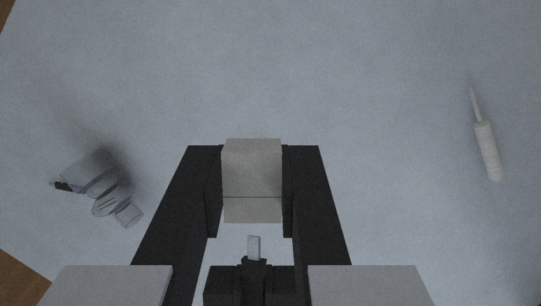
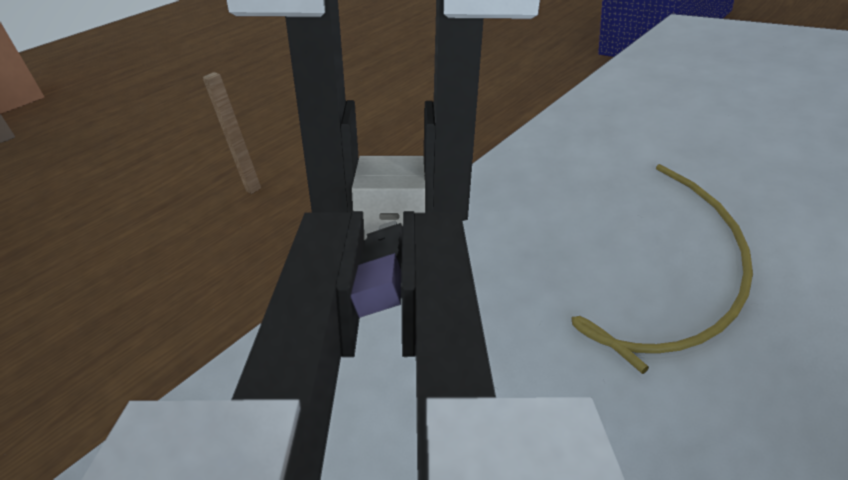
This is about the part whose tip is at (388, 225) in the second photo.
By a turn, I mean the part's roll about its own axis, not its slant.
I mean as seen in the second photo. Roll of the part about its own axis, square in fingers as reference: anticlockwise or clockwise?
anticlockwise
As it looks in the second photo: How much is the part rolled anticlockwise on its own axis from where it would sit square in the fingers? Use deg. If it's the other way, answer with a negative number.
19
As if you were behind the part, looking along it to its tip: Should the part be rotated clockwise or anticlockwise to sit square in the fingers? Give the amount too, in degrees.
19 deg clockwise
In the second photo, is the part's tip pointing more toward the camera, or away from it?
away
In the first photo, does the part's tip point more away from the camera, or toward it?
toward
